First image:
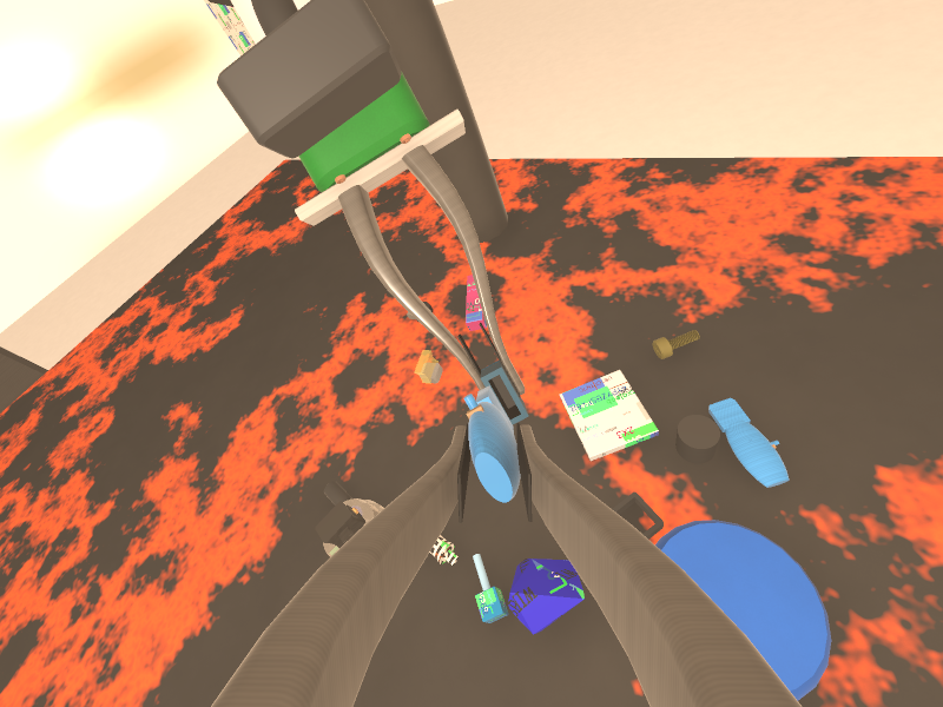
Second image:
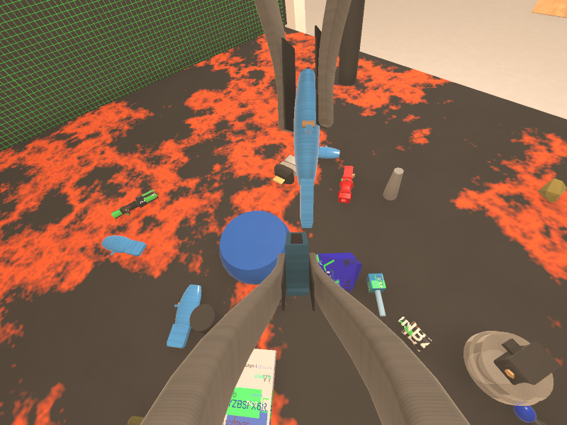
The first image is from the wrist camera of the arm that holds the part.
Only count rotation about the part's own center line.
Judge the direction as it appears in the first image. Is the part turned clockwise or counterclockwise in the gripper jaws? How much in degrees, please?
counterclockwise, 28°

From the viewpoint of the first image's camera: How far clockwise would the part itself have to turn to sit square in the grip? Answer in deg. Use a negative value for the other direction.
28

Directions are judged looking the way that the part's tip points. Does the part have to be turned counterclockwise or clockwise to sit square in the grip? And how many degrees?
clockwise, 28°
